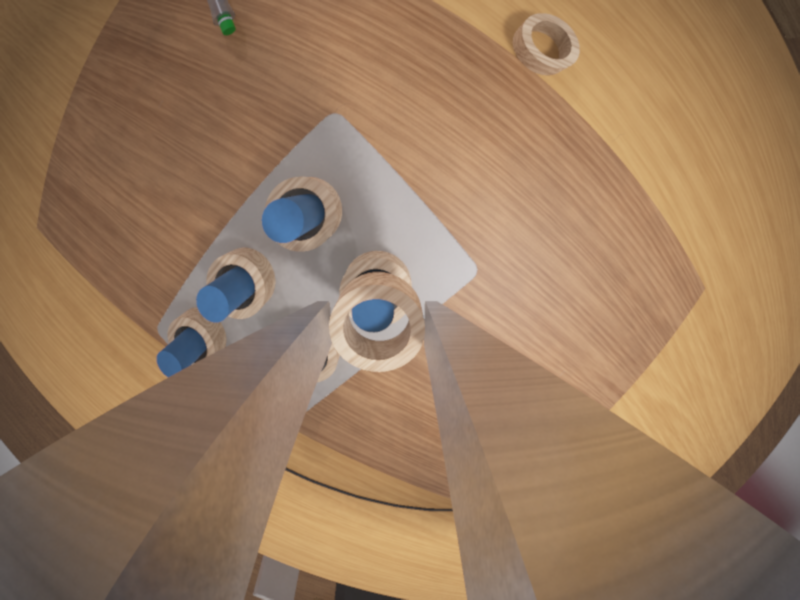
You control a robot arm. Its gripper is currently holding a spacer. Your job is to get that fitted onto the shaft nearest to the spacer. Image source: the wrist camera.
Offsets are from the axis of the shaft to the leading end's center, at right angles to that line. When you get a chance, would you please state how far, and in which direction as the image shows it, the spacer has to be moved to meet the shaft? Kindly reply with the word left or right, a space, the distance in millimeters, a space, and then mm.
left 2.5 mm

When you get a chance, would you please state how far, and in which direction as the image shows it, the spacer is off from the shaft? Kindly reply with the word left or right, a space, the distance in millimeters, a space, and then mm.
right 2.5 mm

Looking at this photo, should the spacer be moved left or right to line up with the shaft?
It should be moved left.
